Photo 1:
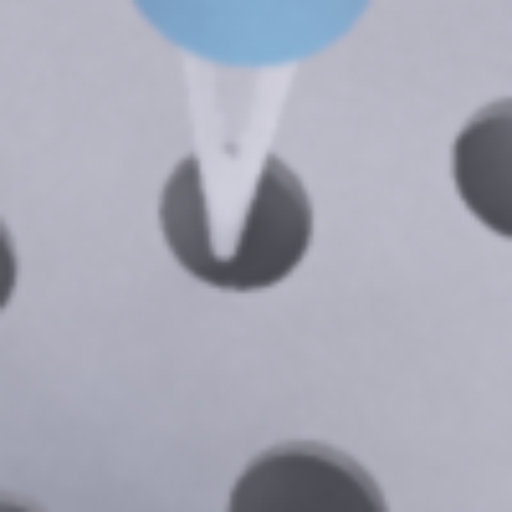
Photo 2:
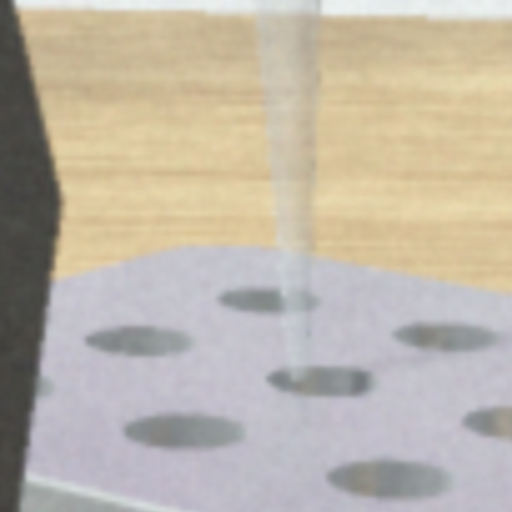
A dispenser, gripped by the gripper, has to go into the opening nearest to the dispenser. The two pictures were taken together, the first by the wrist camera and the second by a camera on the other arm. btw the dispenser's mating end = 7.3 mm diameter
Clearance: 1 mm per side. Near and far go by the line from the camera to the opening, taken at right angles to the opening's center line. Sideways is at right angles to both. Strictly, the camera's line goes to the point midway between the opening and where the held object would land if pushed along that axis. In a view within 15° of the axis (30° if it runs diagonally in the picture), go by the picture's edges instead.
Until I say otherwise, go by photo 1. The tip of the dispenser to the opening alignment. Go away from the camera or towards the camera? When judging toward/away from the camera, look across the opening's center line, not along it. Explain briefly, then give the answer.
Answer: Photo 1: leading end at [223, 247], opening at [236, 215]
Photo 2: leading end at [299, 380], opening at [325, 380]
Let g be the gap along the axis, d the offset away from photo 1's camera, and s the offset to the right in photo 1
s ≈ -0.1 mm
In photo 1 it looks -2.0 mm out along the axis: 0.32 g + 0.95 d = -2.0
In photo 2 it looks 0.0 mm out along the axis: 0.96 g + 0.12 d - 0.24 s = 0.0
Solving: g = 0.2 mm, d = -2.2 mm
So: Away
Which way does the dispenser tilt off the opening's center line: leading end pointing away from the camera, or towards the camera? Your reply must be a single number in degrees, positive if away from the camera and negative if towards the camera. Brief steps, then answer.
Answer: If it were straight, the dispenser would be seen about 18° from end-on
It's seen about 16° from end-on
Its top leans 18 - 16 = 2° towards the camera, so its leading end points away from the camera
So: 2
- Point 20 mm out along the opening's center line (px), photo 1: [270, 102]
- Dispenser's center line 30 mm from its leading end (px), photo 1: [236, 80]
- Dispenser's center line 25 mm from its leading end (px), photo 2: [289, 65]
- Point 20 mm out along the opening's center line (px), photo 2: [333, 133]
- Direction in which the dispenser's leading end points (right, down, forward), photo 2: [0.01, 0.97, 0.25]
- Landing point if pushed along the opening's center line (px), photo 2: [299, 382]
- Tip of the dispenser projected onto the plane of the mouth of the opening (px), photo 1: [223, 248]
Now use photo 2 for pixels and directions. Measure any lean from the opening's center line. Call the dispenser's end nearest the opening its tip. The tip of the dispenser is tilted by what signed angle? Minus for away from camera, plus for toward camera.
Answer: +2°
